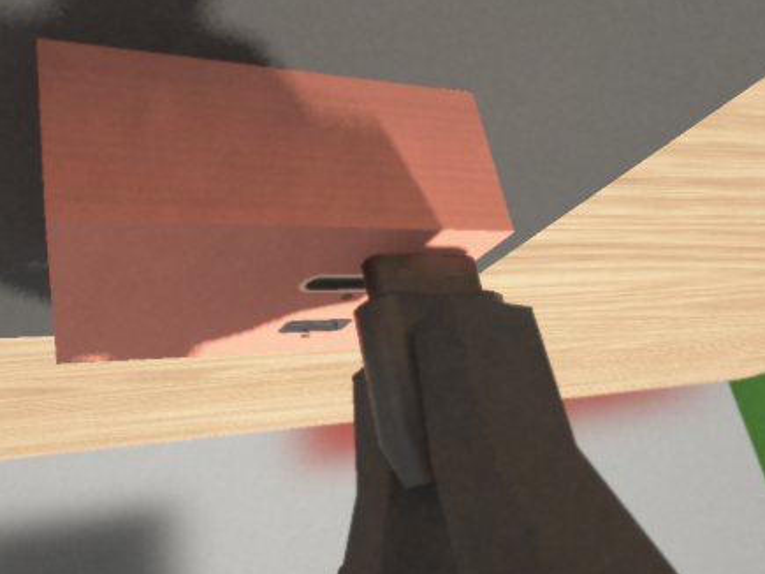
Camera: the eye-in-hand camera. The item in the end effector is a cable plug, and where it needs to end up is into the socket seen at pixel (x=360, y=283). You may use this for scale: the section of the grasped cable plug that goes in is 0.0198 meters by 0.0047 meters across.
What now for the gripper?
Shift the cable plug 0.0098 m to the left and 0.0061 m away from the viewer. Then push it straight in.
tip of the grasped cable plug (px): (418, 261)
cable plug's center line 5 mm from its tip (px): (425, 290)
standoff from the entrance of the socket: 0.0011 m
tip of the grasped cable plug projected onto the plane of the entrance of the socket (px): (416, 254)
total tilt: 0°
